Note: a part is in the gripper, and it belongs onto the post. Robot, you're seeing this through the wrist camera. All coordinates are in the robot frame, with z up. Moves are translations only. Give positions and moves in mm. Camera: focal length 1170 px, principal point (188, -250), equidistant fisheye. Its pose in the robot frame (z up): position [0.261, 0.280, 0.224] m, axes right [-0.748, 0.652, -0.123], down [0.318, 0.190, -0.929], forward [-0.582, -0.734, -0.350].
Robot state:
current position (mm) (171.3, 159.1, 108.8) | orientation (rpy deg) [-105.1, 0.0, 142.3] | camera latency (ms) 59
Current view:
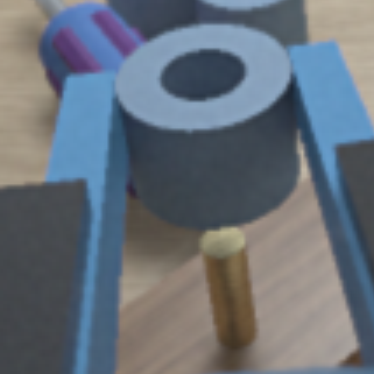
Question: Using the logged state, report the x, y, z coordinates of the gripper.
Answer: (171.3, 159.1, 108.8)
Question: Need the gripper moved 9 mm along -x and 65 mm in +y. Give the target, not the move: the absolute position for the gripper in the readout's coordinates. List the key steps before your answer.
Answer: Now at (171.3, 159.1, 108.8)
Move by (-9.0, 65.0, 0.0)
x: 171.3 - 9.0 = 162.3
y: 159.1 + 65.0 = 224.1
z: 108.8 + 0.0 = 108.8
Answer: (162.3, 224.1, 108.8)
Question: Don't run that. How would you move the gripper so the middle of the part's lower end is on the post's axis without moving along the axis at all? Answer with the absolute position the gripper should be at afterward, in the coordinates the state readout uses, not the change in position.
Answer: (172.4, 159.0, 108.8)
